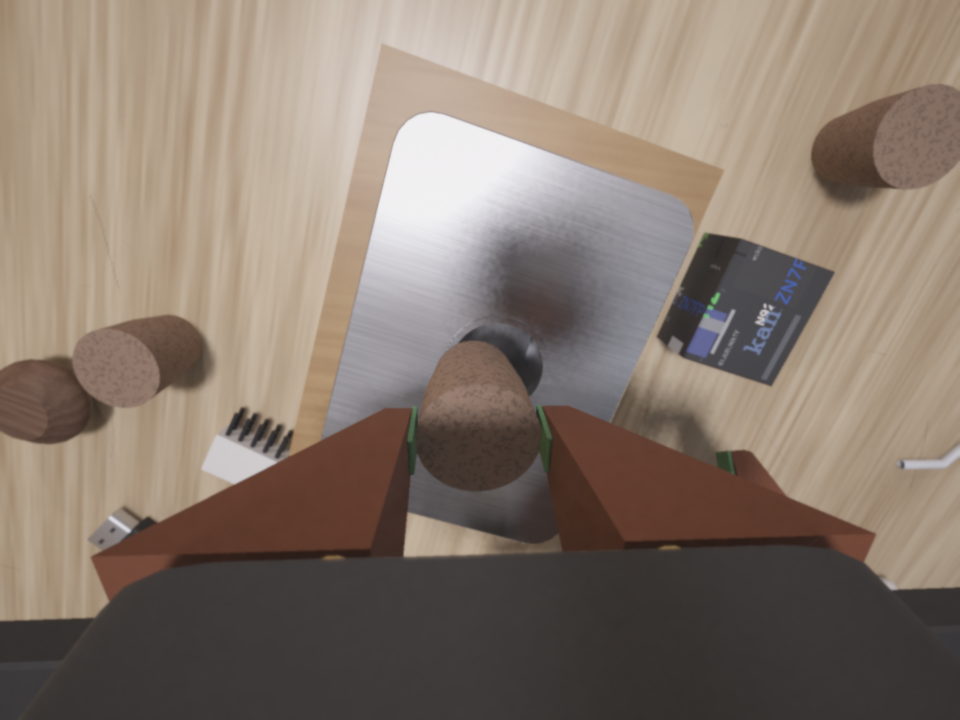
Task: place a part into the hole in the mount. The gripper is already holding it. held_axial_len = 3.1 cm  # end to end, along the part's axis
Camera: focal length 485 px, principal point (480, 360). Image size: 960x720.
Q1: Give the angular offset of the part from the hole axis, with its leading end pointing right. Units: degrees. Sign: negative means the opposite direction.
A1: -2
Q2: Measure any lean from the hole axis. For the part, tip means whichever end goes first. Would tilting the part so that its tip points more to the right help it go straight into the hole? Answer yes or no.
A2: yes
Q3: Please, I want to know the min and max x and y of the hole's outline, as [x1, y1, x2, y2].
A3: [450, 323, 542, 410]
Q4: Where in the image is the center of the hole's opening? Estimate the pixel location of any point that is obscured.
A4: (496, 368)
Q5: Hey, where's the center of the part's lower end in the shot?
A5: (473, 376)
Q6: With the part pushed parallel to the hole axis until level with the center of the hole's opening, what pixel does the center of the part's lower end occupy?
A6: (473, 371)
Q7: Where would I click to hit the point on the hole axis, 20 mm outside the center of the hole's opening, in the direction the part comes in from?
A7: (500, 396)
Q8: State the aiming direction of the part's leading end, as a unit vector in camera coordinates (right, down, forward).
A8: [-0.05, -0.41, 0.91]
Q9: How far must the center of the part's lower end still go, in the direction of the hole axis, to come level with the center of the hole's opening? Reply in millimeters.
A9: 4.0 mm
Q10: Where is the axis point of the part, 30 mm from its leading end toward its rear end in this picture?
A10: (478, 436)
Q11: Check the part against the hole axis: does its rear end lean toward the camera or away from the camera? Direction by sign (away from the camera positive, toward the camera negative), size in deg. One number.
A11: +5
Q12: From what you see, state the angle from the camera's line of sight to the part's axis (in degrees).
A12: 26°
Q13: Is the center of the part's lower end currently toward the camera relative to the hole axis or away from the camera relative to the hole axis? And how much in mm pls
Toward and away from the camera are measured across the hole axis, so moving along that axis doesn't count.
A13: away, 0.6 mm
